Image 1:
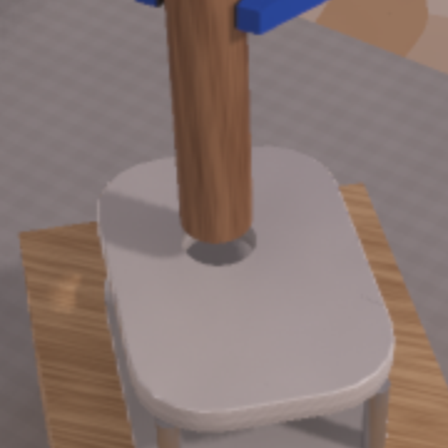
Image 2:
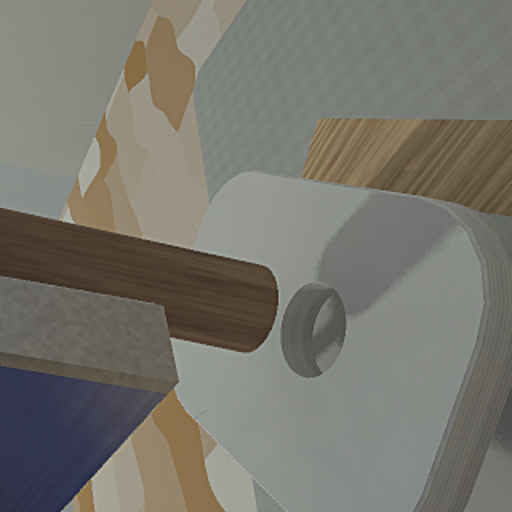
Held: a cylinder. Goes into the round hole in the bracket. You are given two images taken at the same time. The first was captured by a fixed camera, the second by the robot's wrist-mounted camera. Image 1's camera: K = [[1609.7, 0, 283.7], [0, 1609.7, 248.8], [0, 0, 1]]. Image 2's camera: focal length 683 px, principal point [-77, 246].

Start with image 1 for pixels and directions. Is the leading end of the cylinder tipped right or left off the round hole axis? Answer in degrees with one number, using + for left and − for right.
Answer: -1

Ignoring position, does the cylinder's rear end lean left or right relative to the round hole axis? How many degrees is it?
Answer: 1° left

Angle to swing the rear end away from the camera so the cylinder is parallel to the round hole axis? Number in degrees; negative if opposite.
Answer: 2

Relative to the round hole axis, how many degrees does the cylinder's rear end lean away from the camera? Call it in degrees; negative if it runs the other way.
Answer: -2

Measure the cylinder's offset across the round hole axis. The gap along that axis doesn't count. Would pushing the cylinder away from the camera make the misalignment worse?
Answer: No

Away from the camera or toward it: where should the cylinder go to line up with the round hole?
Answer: Away from it

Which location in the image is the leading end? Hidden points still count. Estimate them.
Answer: [216, 217]

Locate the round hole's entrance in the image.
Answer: [219, 239]

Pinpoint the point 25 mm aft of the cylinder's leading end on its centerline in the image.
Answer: [211, 123]

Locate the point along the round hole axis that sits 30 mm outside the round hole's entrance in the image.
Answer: [216, 126]

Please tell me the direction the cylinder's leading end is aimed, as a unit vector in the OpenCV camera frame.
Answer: [0.01, 0.71, 0.70]

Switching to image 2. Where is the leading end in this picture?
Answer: [250, 308]

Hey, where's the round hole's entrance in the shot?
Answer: [311, 329]

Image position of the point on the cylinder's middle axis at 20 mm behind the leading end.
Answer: [134, 283]

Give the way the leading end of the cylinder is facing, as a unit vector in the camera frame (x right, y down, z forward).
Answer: [0.98, 0.21, 0.06]

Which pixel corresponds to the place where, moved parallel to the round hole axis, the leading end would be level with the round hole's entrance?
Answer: [301, 317]

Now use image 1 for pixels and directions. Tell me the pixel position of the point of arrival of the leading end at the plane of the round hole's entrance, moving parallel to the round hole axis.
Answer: [217, 250]

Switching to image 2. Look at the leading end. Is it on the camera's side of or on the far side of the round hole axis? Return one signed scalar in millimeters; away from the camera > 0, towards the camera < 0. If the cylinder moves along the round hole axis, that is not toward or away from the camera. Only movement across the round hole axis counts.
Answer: 2.8

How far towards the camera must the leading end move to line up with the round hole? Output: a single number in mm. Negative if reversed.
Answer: 2.8
